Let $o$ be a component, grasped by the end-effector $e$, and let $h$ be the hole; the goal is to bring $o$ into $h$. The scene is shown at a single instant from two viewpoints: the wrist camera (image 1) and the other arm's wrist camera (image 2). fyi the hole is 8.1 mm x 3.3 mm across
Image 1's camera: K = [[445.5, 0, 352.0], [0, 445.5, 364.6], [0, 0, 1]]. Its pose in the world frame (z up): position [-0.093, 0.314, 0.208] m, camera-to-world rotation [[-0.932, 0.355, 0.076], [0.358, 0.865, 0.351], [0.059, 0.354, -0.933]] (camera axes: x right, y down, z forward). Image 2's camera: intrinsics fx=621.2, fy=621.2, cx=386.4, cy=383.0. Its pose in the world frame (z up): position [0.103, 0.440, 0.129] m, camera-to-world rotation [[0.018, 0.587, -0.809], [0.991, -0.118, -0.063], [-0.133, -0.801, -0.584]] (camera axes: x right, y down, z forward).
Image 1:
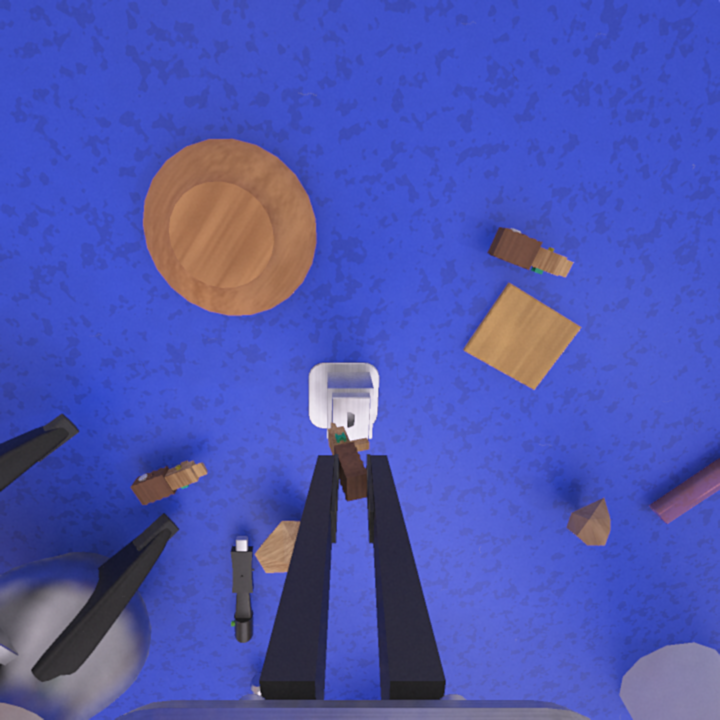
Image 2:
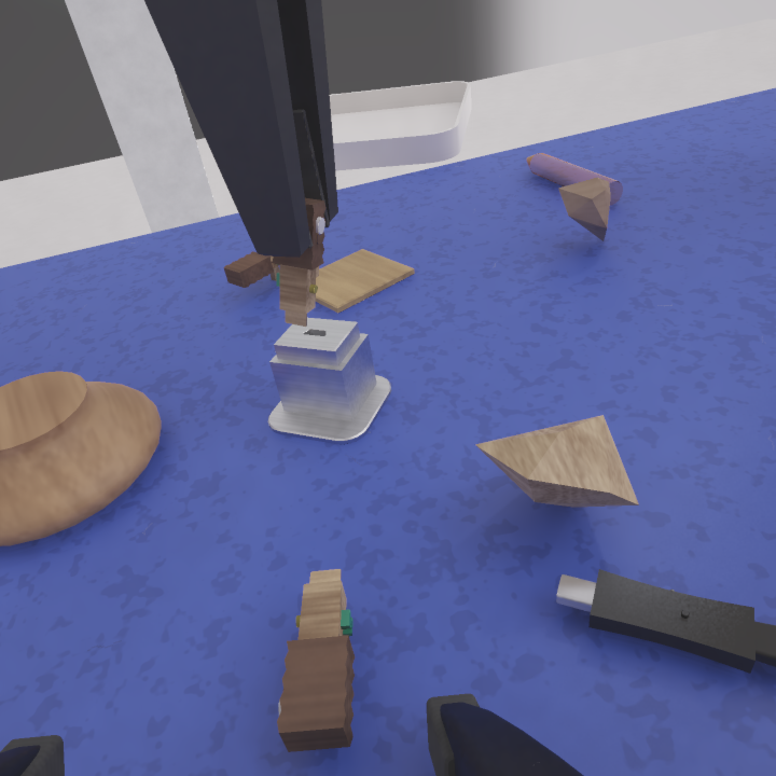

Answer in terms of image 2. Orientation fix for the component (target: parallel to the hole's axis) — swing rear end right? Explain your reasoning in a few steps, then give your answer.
Tip at (297, 323)
10 mm back along its center line: (297, 292)
If it were straight, that would be at (290, 294)
The difference has a component of 8.1 px right
At about 3.4 px/mm, that's 8.1 / 3.4 = 2.4 mm
Its rear end leans asin(2.4 / 10) = 14° that way, so its tip points left
Final answer: no

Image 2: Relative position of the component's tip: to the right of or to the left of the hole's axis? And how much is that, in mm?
left, 4.9 mm

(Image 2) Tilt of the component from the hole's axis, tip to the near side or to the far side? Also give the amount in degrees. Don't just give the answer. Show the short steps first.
If it were straight, the component would be seen about 61° from end-on
It's seen about 68° from end-on
Its rear end leans 68 - 61 = 7° to the far side, so its tip points to the near side
Final answer: near side, 7 degrees

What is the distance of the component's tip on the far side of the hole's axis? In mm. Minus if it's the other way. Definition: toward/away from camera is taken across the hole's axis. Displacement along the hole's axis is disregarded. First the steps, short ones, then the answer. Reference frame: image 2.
Image 2: tip at (297, 323), hole at (315, 332)
Image 1: tip at (333, 428), hole at (350, 420)
Let g be the gap along the axis, d the offset away from image 2's camera, and s the offset to the right in image 2
s ≈ -4.9 mm
In image 2 it looks 3.8 mm out along the axis: 0.87 g + 0.5 d + 0.01 s = 3.8
In image 1 it looks -8.0 mm across the axis (right is positive): 0.89 d + 0.45 s = -8.0
Solving: g = 8.2 mm, d = -6.5 mm
Final answer: -6.5

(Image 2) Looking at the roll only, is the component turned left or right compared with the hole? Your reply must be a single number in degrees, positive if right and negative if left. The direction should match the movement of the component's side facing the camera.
4

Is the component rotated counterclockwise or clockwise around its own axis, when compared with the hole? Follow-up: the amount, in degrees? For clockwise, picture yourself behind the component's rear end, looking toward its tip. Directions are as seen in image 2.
counterclockwise, 4 degrees

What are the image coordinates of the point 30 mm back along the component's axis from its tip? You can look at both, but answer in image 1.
(352, 475)

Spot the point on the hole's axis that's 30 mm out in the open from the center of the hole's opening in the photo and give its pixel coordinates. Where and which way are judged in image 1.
(355, 456)

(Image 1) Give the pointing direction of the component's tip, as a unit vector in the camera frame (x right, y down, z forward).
[-0.27, -0.47, 0.84]

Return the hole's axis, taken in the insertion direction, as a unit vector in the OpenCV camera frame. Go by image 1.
[-0.06, -0.35, 0.93]

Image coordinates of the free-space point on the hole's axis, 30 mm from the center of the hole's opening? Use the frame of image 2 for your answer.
(295, 245)

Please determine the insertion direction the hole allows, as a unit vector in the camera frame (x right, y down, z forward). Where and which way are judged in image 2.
[0.13, 0.80, 0.58]

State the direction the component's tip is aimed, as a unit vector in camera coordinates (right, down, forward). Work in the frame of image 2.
[-0.08, 0.89, 0.45]

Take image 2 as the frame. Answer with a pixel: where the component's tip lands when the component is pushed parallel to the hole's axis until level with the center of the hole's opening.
(303, 346)

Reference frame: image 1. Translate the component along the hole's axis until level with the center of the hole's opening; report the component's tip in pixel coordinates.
(332, 419)

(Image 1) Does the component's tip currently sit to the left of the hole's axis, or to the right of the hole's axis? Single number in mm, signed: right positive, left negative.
-8.1

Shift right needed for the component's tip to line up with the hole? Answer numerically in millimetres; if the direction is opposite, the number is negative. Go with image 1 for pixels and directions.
8.1
